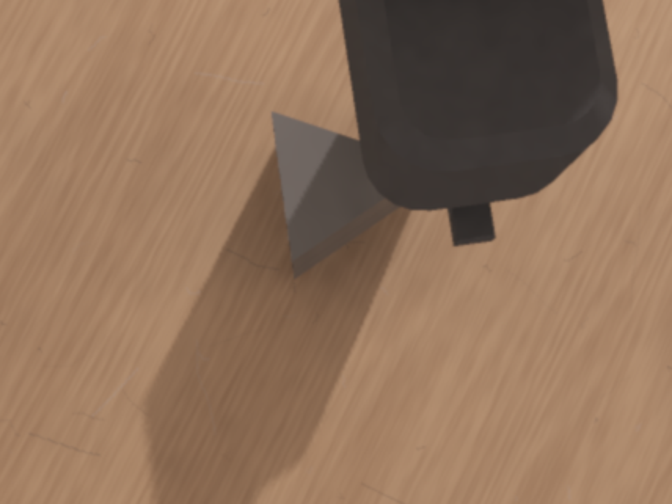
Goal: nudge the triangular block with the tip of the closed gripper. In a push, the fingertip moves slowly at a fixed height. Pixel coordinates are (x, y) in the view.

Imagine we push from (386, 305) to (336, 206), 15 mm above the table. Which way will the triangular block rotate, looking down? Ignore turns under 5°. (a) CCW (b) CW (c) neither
c
